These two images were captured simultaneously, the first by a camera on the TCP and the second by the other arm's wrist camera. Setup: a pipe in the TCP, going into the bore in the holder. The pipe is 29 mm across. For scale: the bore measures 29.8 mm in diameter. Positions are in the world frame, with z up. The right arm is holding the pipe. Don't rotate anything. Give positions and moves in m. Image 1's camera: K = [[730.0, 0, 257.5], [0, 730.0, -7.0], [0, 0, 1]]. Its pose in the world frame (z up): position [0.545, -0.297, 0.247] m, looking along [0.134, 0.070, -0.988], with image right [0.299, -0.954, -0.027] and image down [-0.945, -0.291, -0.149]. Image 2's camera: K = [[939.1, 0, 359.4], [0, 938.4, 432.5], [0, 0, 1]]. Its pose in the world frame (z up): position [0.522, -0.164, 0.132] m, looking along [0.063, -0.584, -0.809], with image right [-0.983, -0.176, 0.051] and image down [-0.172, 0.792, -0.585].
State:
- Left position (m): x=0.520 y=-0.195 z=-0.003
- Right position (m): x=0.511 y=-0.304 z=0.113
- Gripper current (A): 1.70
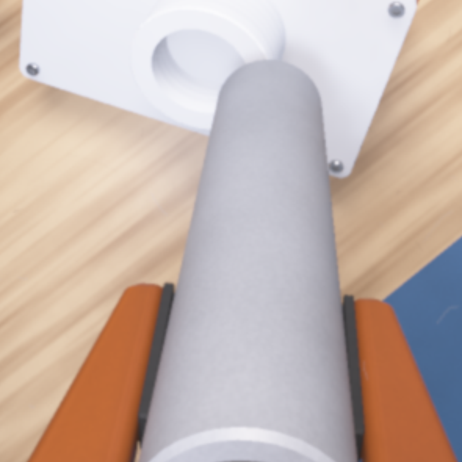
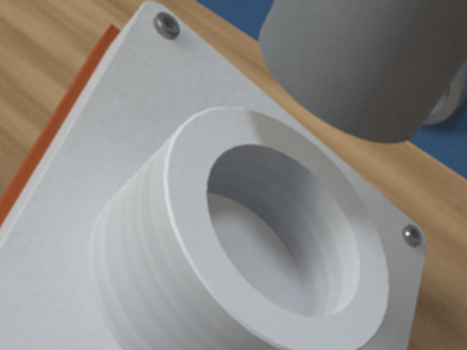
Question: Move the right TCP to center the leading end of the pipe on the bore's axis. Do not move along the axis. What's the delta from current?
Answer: x=-0.004 y=0.023 z=-0.003
